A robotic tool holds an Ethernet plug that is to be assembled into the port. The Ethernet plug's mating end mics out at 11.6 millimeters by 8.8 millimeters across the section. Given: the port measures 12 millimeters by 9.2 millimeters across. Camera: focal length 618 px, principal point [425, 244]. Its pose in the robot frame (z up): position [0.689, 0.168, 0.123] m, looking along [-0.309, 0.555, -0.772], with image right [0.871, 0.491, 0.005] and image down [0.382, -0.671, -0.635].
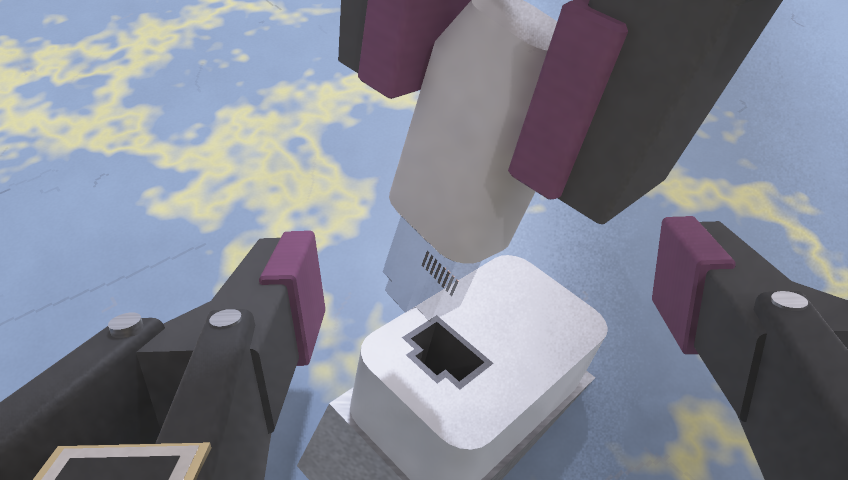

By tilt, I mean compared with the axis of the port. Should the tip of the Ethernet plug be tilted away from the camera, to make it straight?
No

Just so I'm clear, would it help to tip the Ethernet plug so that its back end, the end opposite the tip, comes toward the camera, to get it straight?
No

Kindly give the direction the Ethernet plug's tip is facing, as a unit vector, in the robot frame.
[-0.16, -0.25, -0.96]
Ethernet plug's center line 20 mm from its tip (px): [459, 192]
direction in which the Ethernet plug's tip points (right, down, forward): [-0.27, 0.71, 0.65]
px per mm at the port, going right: 5.6

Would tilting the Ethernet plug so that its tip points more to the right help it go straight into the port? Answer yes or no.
yes
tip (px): [420, 289]

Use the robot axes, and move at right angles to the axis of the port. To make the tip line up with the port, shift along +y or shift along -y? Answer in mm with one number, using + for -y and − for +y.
-6

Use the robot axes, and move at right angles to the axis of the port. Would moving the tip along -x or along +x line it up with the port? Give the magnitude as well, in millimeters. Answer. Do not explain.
+x, 6 mm

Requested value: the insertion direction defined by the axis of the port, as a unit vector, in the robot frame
[-0.07, -0.25, -0.97]
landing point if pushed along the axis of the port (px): [402, 358]
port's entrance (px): [447, 350]
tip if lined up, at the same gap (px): [469, 283]

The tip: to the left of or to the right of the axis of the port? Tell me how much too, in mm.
left, 7 mm

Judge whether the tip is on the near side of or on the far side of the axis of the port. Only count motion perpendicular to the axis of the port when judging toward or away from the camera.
near side

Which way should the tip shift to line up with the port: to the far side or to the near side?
far side

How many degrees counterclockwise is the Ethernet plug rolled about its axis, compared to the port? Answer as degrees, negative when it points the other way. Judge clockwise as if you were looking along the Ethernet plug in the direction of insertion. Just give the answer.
-3

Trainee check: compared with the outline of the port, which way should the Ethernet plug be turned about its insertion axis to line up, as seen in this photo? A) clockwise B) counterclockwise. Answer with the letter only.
B
